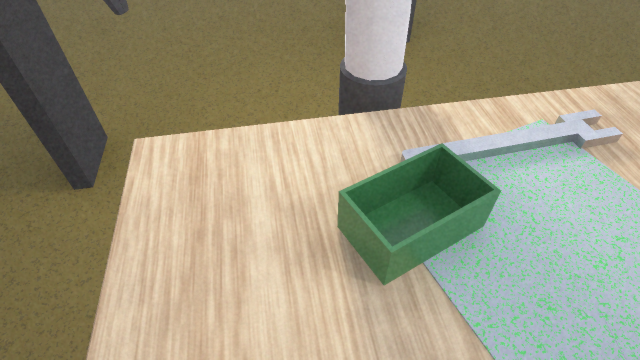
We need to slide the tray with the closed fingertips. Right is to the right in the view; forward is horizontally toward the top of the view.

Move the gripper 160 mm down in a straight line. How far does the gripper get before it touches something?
About 135 mm
